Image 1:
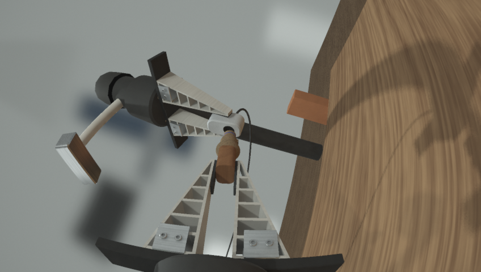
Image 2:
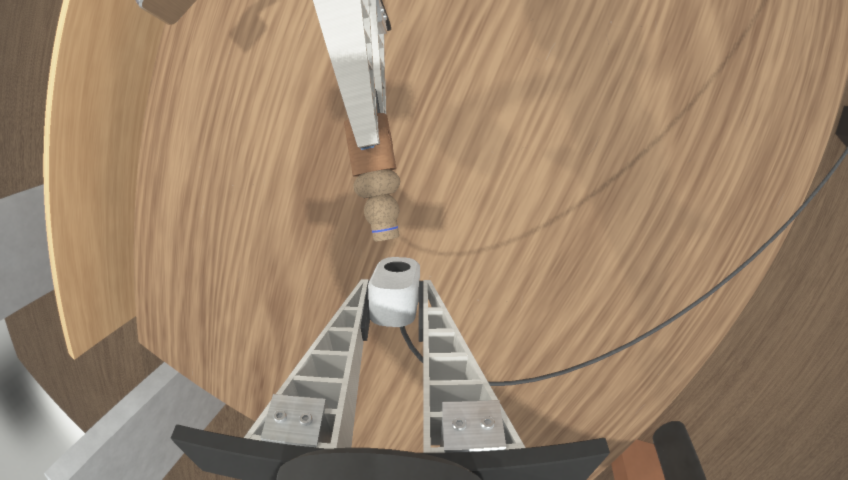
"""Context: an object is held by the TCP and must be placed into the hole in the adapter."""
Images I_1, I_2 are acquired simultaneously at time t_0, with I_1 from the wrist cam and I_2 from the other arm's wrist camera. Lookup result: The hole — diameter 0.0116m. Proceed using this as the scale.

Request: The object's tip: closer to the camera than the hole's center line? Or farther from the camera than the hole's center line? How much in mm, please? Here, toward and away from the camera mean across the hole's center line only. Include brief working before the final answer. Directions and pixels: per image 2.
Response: Image 2: tip at [386, 238], hole at [397, 266]
Image 1: tip at [229, 135], hole at [228, 130]
Let g be the gap along the axis, d the offset away from image 2's camera, and s the offset to the right in image 2
s ≈ -4.4 mm
In image 2 it looks 12.0 mm out along the axis: 0.92 g + 0.4 d + 0.01 s = 12.0
In image 1 it looks 2.6 mm across the axis (right is positive): 0.9 d + 0.44 s = 2.6
Solving: g = 10.9 mm, d = 5.0 mm
Answer: farther, 5.0 mm
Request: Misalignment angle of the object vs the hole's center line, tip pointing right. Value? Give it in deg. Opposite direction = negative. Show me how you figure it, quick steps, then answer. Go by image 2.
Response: Tip at [386, 238]
30 mm back along its center line: [374, 170]
If it were straight, that would be at [386, 169]
The difference has a component of 12.4 px left
At about 2.38 px/mm, that's 12.4 / 2.38 = 5.2 mm
Its rear end leans asin(5.2 / 30) = 10° that way, so its tip points right
Answer: +10
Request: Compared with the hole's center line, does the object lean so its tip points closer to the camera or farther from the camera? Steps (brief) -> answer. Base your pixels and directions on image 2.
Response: If it were straight, the object would be seen about 70° from end-on
It's seen about 85° from end-on
Its rear end leans 85 - 70 = 15° farther from the camera, so its tip points closer to the camera
Answer: closer
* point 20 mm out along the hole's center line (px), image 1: [222, 145]
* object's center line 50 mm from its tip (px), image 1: [225, 172]
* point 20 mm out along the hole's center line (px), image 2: [397, 222]
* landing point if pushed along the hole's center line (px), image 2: [387, 262]
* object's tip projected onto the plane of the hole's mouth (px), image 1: [233, 127]
